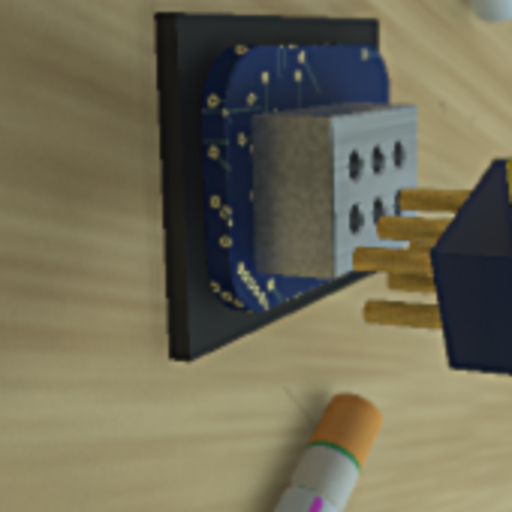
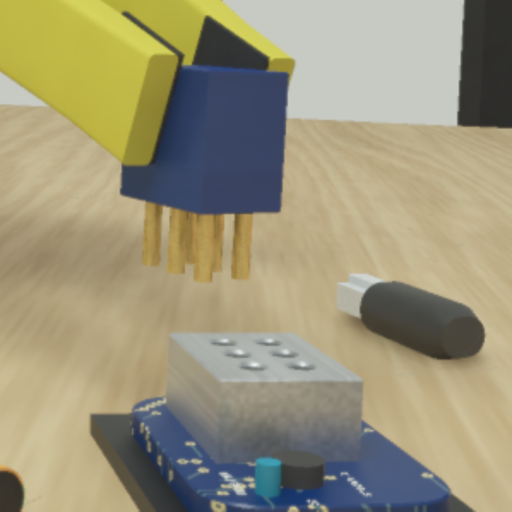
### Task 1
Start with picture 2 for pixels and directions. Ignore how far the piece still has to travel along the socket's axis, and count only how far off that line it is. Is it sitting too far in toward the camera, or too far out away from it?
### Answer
Too far out away from it

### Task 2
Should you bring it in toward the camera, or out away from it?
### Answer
In toward the camera

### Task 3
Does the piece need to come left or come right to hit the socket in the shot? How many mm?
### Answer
Right, 12 mm

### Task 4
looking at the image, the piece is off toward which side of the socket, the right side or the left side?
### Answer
the left side

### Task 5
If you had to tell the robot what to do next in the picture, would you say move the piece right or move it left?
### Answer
I'd say move it right.
